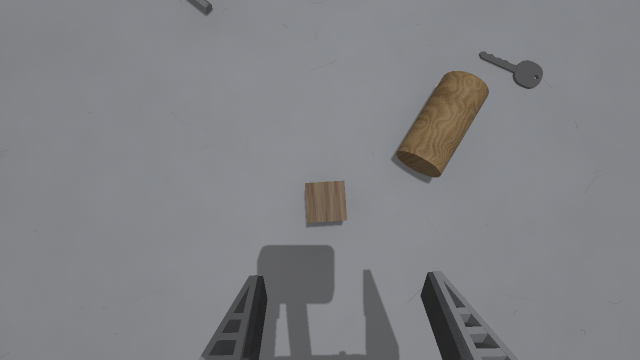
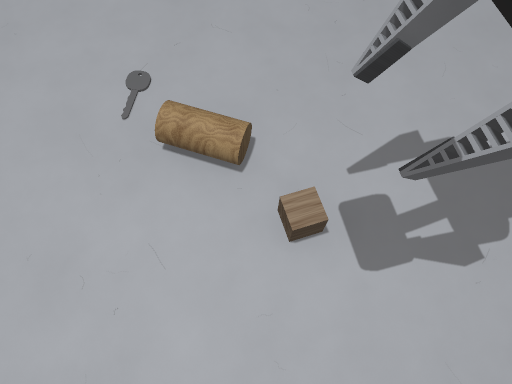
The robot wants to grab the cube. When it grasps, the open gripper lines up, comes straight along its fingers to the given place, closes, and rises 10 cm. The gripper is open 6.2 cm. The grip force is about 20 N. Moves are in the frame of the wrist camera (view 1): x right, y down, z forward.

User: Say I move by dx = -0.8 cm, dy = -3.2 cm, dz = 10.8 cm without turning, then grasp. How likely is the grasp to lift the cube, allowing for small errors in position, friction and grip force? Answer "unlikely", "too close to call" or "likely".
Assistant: likely

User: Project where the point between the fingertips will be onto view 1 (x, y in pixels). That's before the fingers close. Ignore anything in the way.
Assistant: [322, 192]

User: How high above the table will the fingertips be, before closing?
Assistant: 2.1 cm

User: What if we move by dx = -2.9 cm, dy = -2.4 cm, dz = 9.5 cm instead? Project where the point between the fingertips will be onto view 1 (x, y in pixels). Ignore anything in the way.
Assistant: [292, 203]

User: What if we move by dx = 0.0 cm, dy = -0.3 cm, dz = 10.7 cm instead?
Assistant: [332, 229]

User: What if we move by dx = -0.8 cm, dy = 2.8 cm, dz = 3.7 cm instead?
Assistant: [322, 313]

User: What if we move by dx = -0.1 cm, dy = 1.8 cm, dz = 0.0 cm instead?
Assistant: [343, 330]

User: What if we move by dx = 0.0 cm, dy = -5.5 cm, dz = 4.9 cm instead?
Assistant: [337, 156]

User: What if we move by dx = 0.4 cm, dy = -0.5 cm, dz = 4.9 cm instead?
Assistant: [344, 245]

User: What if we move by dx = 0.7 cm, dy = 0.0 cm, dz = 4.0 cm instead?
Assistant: [351, 257]
